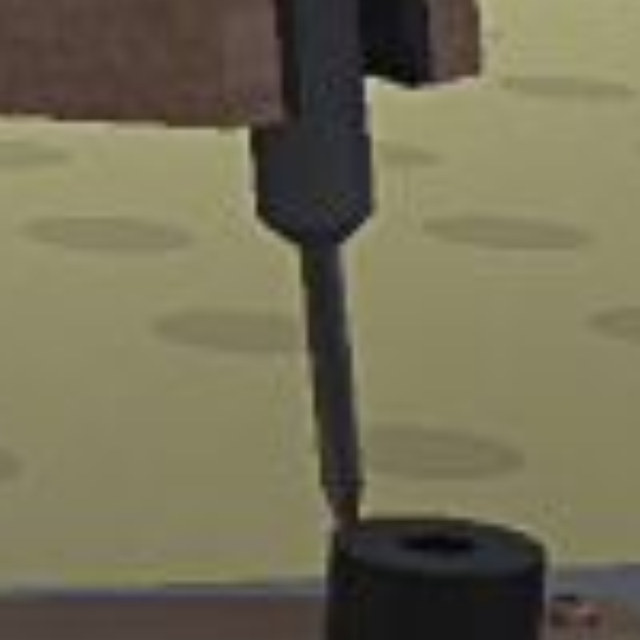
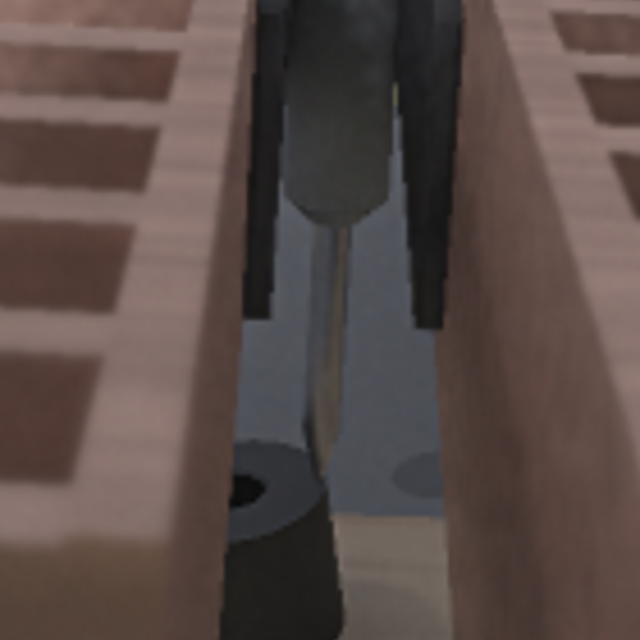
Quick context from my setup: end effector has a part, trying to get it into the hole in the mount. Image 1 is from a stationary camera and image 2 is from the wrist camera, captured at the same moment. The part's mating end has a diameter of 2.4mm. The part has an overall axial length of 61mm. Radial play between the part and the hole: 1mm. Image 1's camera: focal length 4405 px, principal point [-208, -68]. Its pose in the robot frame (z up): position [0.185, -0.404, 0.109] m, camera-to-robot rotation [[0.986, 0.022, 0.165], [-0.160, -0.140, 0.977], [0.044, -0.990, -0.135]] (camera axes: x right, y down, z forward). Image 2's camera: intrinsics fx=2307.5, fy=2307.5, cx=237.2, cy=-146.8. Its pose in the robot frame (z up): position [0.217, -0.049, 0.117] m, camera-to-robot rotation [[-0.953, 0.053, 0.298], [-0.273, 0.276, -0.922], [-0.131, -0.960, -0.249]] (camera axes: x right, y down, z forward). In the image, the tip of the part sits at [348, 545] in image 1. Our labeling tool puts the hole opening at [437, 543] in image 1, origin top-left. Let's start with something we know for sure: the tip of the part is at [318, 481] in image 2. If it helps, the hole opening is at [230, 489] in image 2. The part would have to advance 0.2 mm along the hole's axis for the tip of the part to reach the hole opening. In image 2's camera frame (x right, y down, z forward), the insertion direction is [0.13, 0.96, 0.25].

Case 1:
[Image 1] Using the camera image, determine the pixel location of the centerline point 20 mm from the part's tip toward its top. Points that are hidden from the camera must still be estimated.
[315, 202]
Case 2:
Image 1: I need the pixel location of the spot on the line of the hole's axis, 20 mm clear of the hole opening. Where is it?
[460, 195]
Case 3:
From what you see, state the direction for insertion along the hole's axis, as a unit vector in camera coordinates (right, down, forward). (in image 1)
[-0.04, 0.99, 0.13]
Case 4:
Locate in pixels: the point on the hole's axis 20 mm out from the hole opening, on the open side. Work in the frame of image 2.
[186, 194]
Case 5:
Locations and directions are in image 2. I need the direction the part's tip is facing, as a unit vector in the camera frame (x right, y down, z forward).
[-0.04, 0.96, 0.26]
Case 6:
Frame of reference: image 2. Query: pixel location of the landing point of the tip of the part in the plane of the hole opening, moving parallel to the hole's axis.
[318, 484]
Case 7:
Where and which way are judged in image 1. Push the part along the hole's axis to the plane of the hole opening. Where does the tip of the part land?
[348, 548]
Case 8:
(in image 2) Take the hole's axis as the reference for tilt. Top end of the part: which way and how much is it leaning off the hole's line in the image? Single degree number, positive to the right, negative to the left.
10°
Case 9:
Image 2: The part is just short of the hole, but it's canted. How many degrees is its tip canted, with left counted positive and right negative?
+10°
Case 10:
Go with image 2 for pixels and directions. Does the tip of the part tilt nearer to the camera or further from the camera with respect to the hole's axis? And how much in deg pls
1° further
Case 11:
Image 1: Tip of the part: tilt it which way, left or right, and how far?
8° to the left
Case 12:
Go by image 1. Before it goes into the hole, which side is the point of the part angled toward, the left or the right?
It's angled toward the right.
